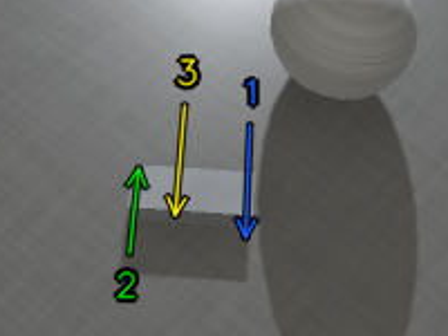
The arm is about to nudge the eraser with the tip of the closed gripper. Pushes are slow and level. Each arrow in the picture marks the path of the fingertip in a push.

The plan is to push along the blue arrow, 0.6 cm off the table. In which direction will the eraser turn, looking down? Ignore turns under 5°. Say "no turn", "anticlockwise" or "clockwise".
clockwise
